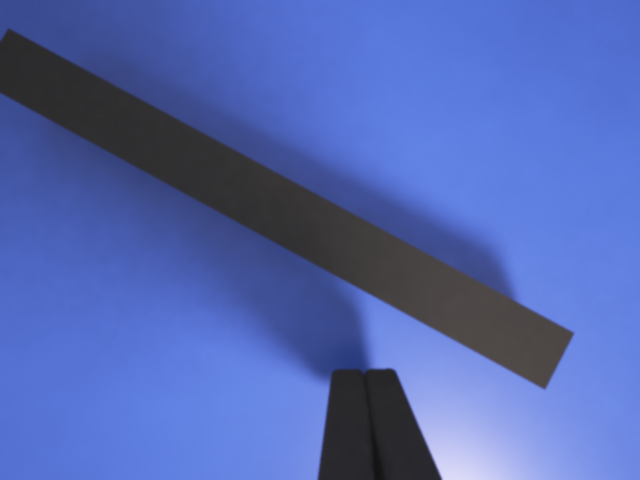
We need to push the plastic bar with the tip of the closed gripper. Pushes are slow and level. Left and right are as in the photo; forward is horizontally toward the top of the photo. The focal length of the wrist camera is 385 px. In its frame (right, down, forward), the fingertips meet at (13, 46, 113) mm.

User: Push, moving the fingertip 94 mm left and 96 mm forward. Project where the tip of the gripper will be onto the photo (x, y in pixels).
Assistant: (55, 76)

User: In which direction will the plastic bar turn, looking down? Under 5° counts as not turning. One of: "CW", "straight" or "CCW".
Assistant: CW
